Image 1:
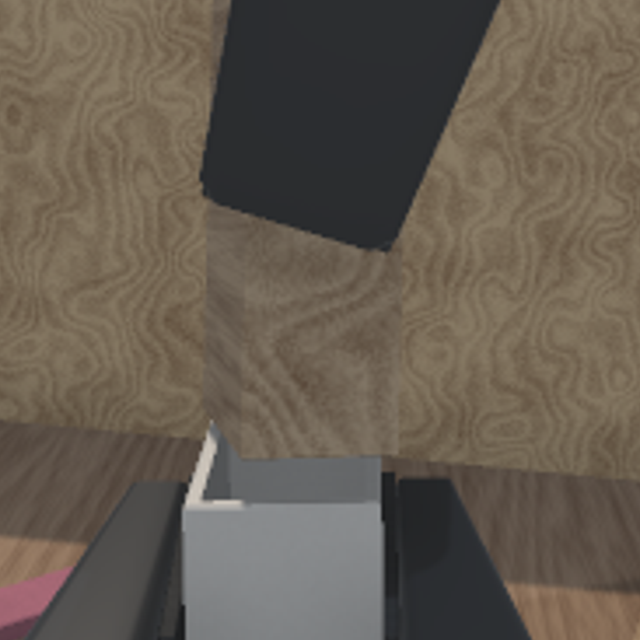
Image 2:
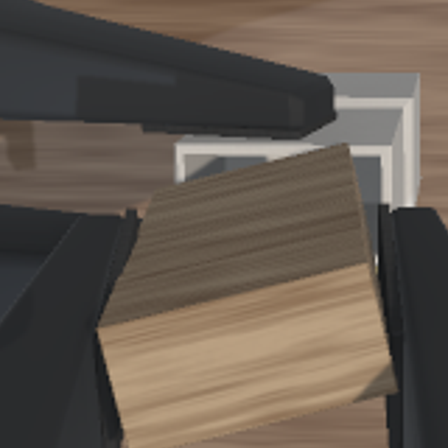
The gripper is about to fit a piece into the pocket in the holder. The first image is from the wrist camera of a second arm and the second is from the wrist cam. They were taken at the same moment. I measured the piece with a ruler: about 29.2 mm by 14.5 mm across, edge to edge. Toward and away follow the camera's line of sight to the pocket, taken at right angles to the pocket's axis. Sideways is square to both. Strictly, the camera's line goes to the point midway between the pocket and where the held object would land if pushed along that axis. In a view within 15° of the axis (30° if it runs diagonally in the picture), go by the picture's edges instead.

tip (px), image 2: x=263, y=211
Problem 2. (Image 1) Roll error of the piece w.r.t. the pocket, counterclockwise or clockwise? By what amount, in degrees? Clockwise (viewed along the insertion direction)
12.5 degrees counterclockwise
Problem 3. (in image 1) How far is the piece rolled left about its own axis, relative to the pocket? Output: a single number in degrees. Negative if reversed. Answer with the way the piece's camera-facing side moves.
-12.5
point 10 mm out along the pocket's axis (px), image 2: x=272, y=223
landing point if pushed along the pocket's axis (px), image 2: x=266, y=207
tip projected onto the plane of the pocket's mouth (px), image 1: x=293, y=456
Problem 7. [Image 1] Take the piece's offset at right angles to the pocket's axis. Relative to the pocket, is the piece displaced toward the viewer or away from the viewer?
Toward the viewer
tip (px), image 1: x=292, y=430
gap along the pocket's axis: 2.6 mm
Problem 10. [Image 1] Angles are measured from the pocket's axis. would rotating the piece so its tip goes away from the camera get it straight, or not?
yes
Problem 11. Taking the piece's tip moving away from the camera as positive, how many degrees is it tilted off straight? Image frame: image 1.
-7.7°
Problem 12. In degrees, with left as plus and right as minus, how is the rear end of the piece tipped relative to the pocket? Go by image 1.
-2.2°
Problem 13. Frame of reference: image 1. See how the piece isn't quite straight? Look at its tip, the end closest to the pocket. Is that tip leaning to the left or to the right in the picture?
Left
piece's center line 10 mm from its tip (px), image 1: x=295, y=330
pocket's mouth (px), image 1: x=290, y=448
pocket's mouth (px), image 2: x=282, y=205
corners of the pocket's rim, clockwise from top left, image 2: x=183, y=154, x=381, y=155, x=382, y=256, x=186, y=254
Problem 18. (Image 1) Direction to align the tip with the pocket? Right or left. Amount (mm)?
0.2 mm left
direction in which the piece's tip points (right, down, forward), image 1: [-0.02, 1.00, 0.00]
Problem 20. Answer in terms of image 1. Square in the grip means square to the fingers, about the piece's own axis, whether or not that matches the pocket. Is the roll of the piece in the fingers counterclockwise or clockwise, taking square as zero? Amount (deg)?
12.6 degrees counterclockwise
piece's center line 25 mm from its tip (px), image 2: x=258, y=267
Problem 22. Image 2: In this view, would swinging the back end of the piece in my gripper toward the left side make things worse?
No
